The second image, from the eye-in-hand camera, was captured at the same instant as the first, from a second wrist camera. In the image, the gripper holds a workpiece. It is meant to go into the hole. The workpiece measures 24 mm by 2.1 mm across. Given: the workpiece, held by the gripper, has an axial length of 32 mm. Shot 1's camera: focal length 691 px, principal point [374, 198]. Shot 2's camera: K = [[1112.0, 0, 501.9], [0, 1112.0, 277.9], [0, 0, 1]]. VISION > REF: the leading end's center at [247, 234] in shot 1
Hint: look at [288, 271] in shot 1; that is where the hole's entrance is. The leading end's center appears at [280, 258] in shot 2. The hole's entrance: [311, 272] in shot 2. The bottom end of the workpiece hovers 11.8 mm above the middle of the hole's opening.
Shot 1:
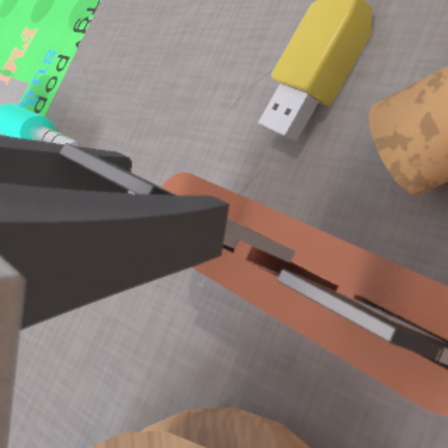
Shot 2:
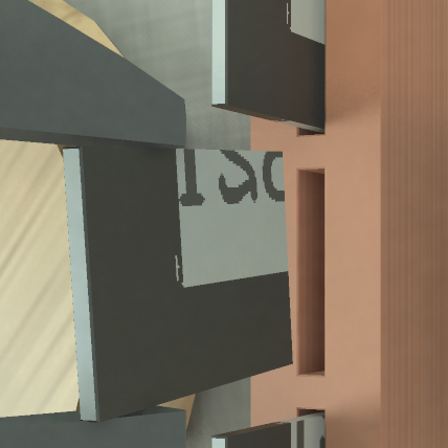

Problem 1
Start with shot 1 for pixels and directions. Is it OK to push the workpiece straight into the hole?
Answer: Not yet. Tilt the workpiece's tail end 5 deg to the far side, pivoting on its leading end. Shift the workpiece 3 mm toward the bottom of the picture and 1 mm to the near side. Then push it straight in.
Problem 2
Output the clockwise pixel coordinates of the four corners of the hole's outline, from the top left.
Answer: [253, 242], [338, 285], [329, 304], [244, 259]
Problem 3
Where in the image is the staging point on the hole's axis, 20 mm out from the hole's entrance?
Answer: [210, 238]
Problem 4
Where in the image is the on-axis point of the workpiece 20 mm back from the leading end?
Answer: [165, 197]
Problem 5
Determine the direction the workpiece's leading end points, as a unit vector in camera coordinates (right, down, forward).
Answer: [0.50, 0.34, 0.80]
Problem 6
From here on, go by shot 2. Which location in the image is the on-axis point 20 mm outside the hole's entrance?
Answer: [214, 271]
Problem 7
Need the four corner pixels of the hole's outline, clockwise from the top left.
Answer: [298, 169], [324, 168], [324, 375], [298, 374]
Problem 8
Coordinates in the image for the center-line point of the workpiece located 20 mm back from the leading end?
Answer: [168, 273]
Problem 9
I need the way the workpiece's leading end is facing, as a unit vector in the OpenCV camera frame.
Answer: [0.36, -0.09, 0.93]
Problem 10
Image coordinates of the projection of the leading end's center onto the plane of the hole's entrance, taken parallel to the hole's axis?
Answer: [333, 260]
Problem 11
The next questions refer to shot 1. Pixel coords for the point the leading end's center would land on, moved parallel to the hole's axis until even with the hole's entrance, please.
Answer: [290, 254]
